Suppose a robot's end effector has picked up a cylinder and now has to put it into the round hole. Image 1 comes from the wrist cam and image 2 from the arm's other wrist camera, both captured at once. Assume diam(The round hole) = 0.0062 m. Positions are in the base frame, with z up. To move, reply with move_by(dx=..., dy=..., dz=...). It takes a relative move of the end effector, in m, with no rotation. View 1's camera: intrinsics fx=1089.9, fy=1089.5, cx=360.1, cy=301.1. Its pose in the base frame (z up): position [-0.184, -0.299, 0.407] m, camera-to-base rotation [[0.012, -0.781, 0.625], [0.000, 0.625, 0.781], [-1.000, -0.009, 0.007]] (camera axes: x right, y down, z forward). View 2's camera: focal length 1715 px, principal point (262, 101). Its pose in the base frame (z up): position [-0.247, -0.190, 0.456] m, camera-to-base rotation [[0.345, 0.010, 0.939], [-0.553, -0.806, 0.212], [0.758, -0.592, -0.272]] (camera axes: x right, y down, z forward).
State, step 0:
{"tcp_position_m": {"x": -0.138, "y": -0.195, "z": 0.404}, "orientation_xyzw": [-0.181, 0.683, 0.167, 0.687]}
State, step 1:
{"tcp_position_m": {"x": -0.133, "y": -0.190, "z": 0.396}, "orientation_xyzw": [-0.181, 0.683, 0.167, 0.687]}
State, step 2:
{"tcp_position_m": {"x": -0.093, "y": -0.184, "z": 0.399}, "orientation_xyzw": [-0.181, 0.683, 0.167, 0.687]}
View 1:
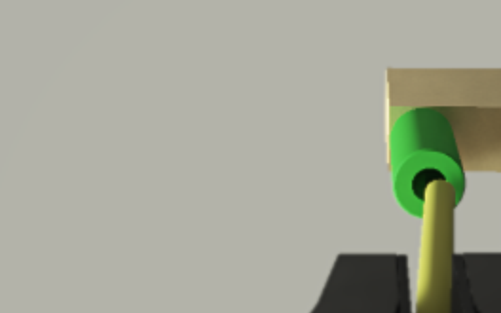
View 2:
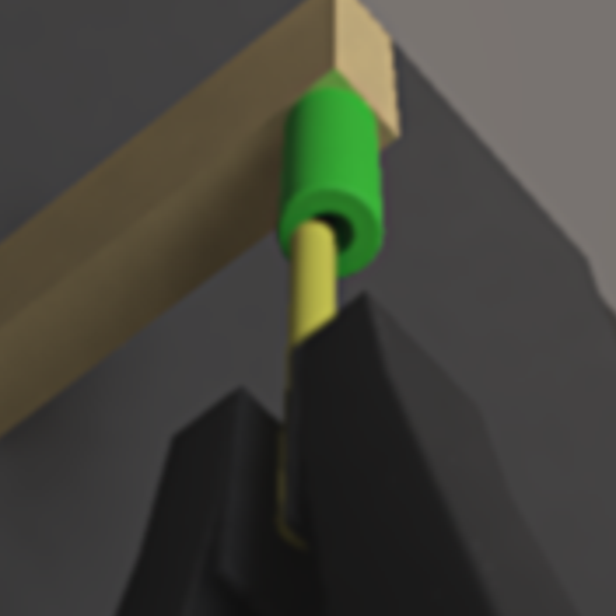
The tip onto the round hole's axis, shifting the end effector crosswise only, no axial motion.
move_by(dx=0.001, dy=-0.001, dz=0.002)
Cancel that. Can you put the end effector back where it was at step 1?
move_by(dx=-0.040, dy=-0.006, dz=-0.003)
